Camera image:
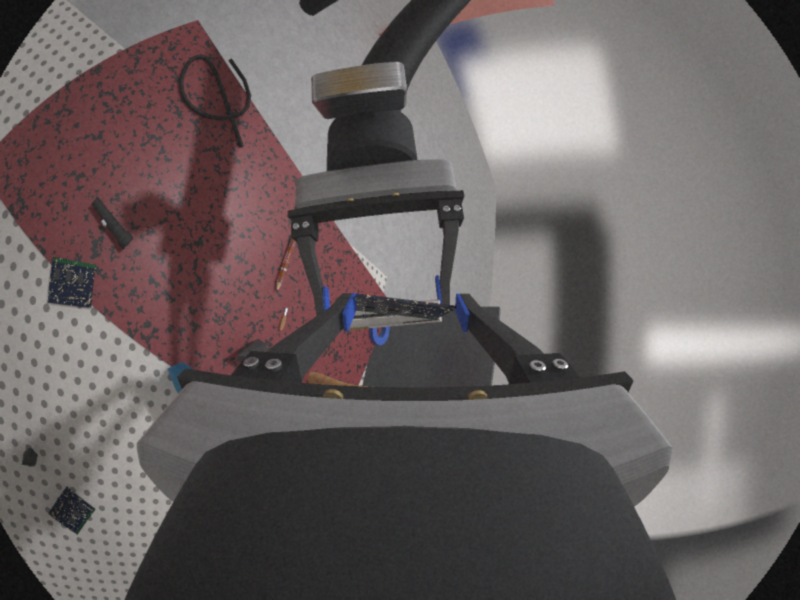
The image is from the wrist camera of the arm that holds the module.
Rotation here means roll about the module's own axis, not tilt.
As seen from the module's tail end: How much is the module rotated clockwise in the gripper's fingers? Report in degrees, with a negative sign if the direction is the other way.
5
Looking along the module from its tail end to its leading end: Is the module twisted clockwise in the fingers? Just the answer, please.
Yes
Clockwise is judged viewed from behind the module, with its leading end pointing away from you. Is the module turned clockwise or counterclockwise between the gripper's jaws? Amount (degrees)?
Clockwise, 5°
